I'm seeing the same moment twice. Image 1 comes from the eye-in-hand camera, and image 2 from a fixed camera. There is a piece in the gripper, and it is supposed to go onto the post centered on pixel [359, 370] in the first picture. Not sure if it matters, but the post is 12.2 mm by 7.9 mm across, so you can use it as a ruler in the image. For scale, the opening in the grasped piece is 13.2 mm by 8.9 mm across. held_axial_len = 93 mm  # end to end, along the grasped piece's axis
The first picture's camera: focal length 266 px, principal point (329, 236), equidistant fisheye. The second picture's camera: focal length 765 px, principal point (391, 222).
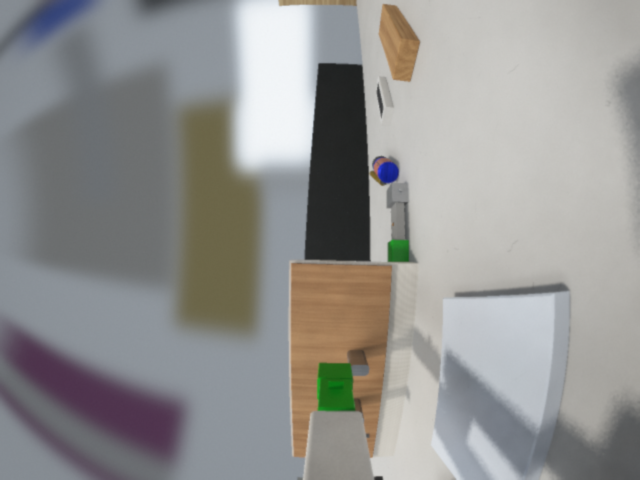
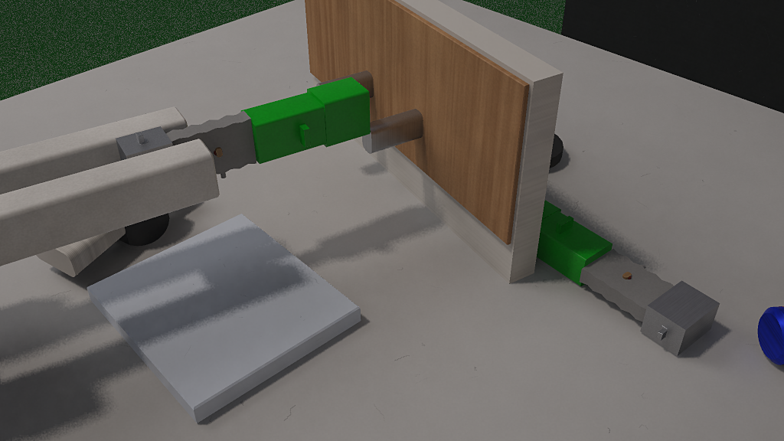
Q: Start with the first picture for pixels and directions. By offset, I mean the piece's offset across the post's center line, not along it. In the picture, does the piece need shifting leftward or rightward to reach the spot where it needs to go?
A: It needs shifting rightward.
